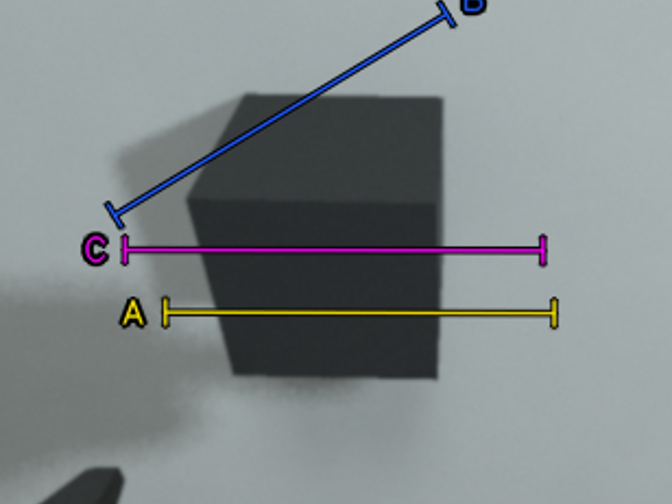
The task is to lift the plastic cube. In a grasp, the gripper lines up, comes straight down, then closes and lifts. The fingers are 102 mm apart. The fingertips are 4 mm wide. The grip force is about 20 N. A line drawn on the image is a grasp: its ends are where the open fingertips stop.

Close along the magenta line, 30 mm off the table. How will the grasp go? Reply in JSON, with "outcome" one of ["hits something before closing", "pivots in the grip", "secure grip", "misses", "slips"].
{"outcome": "secure grip"}
